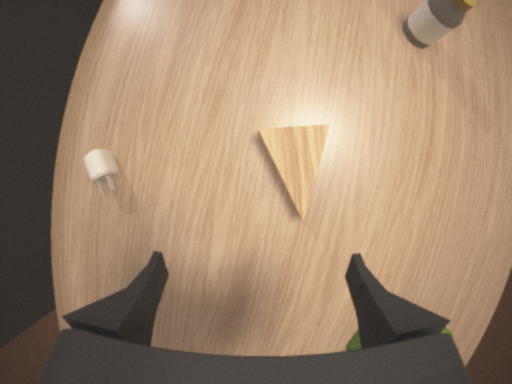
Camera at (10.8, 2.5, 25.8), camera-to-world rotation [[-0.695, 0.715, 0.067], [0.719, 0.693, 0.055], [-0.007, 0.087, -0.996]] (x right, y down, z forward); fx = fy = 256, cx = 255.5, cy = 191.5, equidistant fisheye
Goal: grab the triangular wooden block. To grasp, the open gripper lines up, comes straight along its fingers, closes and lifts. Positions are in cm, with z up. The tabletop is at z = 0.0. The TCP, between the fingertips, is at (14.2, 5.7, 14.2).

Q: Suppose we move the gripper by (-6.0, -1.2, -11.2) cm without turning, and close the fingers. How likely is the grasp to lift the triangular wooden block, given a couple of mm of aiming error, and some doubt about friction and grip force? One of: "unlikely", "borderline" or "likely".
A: unlikely
